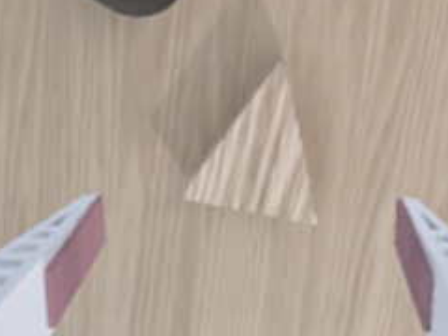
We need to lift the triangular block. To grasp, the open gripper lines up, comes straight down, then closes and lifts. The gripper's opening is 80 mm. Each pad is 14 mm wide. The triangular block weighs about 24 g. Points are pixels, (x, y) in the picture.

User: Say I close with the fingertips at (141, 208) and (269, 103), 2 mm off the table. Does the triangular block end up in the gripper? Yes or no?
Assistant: No
